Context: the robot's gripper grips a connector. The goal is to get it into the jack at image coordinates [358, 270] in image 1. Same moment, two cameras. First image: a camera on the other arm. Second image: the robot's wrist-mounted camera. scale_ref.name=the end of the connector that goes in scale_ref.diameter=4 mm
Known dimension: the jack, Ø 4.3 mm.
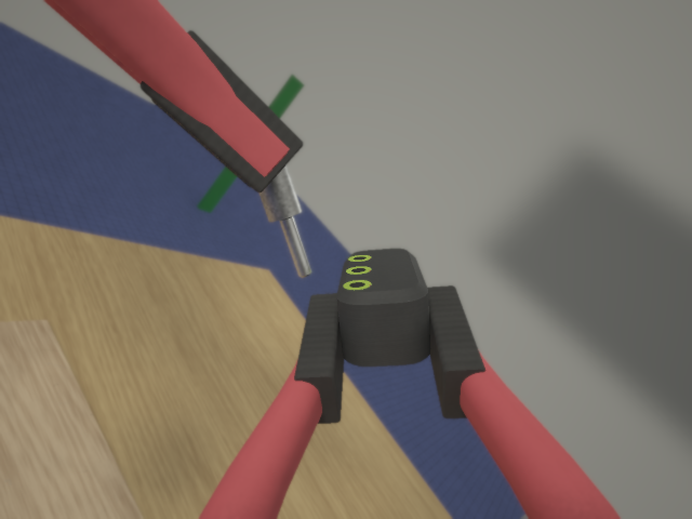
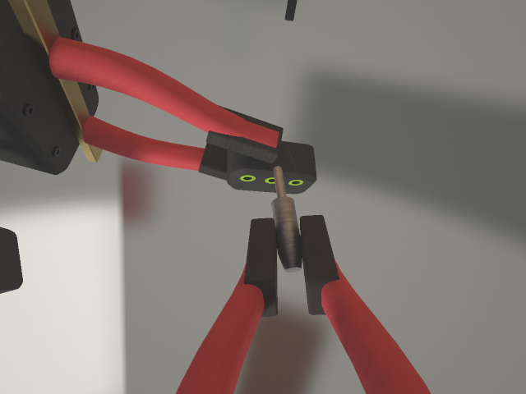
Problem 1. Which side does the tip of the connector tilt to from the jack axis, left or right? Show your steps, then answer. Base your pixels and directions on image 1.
Tip at (305, 275)
20 mm back along its center line: (283, 209)
If it were straight, that would be at (297, 207)
The difference has a component of 14.3 px left
At about 3.62 px/mm, that's 14.3 / 3.62 = 4.0 mm
Its tail end leans asin(4.0 / 20) = 12° that way, so its tip points right
Answer: right
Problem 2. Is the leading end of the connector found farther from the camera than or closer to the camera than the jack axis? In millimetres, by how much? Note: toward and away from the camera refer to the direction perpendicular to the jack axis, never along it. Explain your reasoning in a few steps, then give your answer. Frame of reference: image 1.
Image 1: tip at (305, 275), jack at (358, 270)
Image 2: tip at (277, 167), jack at (272, 180)
Let g be the gap along the axis, d the offset away from image 1's camera, and s the offset to the right in image 1
s ≈ -15.5 mm
In image 1 it looks -0.2 mm out along the axis: 0.95 g + 0.3 d + 0.02 s = -0.2
In image 2 it looks 2.5 mm across the axis (right is positive): 0.97 d - 0.22 s = 2.5
Solving: g = 0.4 mm, d = -0.9 mm
Answer: closer, 0.9 mm
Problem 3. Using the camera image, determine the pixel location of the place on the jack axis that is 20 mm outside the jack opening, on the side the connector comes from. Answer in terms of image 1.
(352, 202)
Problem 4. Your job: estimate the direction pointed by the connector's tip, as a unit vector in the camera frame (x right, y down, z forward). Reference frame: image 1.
[0.29, 0.92, 0.25]
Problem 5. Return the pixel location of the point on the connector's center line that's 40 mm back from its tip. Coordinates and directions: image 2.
(290, 252)
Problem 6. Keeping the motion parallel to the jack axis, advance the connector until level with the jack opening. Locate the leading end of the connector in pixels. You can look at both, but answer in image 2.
(277, 167)
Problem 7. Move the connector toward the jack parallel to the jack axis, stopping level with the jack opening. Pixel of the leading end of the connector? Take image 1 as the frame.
(306, 277)
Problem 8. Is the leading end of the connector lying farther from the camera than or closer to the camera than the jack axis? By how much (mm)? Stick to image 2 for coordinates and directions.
closer, 15.3 mm
